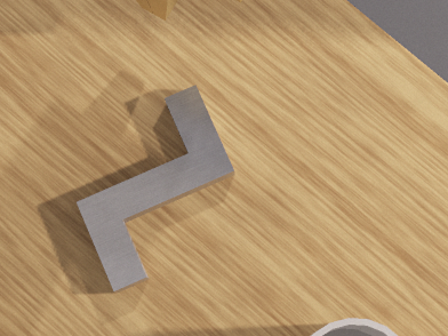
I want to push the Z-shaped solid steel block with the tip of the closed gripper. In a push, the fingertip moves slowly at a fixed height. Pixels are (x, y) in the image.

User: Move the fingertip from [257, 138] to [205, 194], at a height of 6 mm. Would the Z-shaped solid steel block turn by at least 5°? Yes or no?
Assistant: Yes
